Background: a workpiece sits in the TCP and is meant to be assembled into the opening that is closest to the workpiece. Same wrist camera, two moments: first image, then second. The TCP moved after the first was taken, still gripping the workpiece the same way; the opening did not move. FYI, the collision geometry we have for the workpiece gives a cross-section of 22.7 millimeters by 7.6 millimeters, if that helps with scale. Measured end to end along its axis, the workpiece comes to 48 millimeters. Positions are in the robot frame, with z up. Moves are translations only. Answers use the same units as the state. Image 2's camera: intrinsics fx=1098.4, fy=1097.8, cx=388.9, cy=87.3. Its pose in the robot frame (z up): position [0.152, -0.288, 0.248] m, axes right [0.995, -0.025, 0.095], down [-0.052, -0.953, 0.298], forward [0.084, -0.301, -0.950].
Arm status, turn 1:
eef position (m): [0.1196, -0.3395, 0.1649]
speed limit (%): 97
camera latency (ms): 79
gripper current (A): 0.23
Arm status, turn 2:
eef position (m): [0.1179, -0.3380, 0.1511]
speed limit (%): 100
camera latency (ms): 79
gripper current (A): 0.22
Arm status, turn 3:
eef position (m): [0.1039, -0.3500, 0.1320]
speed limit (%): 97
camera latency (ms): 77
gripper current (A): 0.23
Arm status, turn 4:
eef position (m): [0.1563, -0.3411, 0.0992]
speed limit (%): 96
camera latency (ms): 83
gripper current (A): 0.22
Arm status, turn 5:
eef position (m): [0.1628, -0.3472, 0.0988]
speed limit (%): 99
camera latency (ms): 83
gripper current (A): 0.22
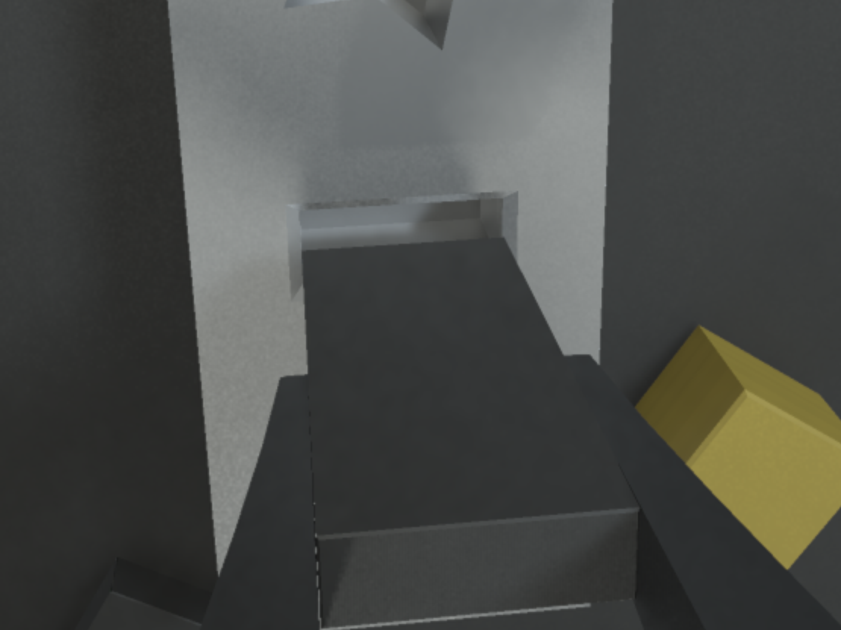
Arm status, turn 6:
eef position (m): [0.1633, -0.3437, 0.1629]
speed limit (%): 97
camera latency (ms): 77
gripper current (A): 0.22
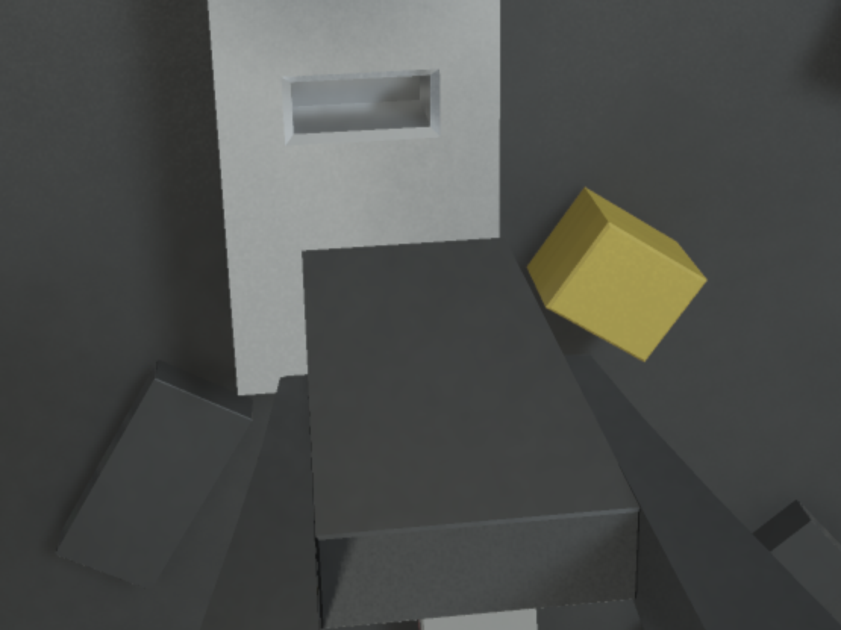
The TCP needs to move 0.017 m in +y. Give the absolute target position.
[0.1633, -0.3267, 0.1629]
